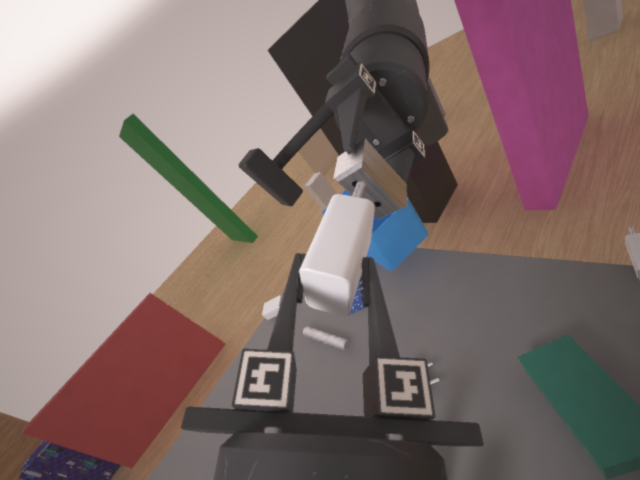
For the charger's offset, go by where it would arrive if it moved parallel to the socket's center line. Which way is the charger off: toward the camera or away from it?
Toward the camera, 3.7 mm.

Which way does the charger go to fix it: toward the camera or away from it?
Away from the camera, 3.7 mm.

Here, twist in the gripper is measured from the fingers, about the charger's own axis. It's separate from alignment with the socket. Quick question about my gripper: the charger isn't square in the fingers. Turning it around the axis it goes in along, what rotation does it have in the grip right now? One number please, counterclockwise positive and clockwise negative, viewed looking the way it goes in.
6°

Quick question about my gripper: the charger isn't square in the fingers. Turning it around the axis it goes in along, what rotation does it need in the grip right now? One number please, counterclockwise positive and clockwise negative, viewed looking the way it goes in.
-6°

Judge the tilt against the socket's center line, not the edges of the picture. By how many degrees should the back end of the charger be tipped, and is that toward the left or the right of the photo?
9°, toward the right.

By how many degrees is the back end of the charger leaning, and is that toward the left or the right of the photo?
9°, toward the left.

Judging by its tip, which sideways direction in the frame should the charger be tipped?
Left

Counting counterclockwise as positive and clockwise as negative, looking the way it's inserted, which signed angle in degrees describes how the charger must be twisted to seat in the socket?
41°

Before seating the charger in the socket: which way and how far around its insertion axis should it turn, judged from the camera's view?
counterclockwise 41°

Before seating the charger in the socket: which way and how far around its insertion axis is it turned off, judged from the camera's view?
clockwise 41°

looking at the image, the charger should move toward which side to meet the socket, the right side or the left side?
the right side
